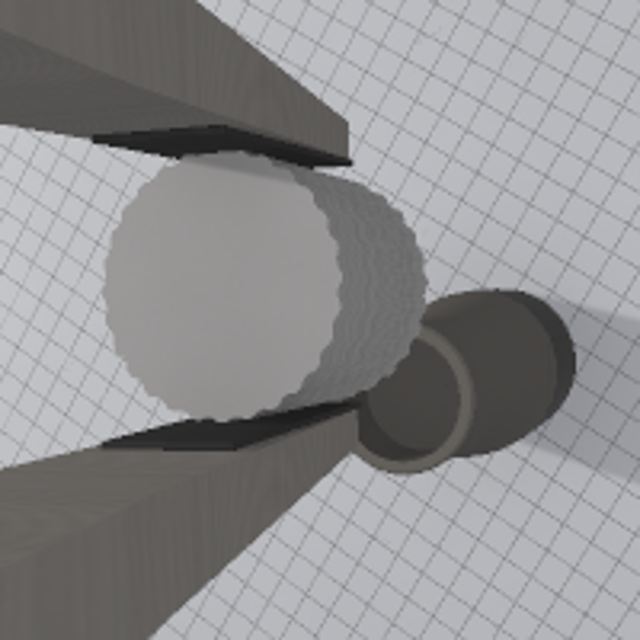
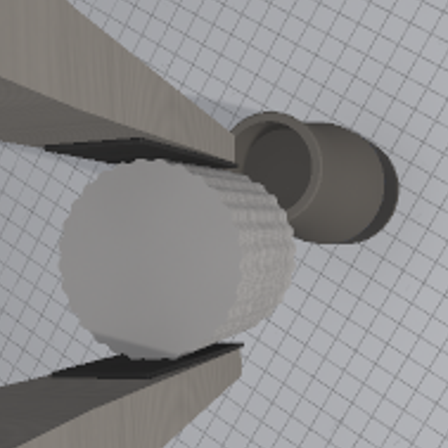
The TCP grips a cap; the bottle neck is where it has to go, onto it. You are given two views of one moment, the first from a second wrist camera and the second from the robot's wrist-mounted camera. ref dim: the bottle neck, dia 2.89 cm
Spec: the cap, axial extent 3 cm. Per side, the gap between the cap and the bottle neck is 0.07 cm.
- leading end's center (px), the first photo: [323, 288]
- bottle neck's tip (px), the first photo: [399, 398]
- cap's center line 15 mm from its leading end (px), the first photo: [275, 286]
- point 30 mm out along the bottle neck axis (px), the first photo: [331, 423]
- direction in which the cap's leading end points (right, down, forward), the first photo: [0.29, 0.03, 0.96]
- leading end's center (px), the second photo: [217, 253]
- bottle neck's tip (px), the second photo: [267, 168]
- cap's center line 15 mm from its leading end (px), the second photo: [185, 256]
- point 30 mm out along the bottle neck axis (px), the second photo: [216, 153]
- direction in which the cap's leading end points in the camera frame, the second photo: [0.24, -0.03, 0.97]
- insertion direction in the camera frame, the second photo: [0.26, 0.00, 0.96]
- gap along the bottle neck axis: 31 mm
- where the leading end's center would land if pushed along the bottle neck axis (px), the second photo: [270, 251]
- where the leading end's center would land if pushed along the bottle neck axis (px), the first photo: [395, 285]
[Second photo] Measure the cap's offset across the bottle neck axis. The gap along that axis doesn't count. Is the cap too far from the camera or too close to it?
Too close to the camera, by 4 mm.
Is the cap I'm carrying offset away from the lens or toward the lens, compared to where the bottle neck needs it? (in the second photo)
It's offset toward the lens.
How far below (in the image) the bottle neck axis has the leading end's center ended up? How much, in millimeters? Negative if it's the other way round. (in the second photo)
21
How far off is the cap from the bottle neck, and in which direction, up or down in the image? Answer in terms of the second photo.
21 mm down
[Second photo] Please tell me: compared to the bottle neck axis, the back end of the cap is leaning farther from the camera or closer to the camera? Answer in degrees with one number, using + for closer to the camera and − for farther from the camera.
2
